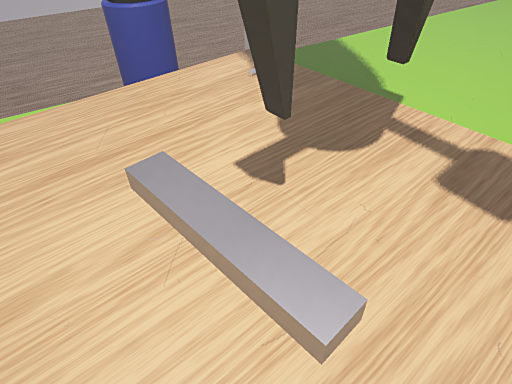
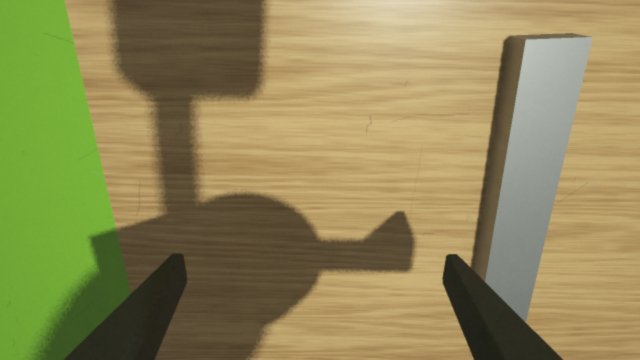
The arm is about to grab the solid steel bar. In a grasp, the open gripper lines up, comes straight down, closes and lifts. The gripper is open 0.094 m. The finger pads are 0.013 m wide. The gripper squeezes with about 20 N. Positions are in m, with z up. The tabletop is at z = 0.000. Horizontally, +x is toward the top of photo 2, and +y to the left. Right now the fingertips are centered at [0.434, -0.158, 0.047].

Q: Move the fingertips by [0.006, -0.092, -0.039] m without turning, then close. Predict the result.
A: It's held firmly, and lifts cleanly.
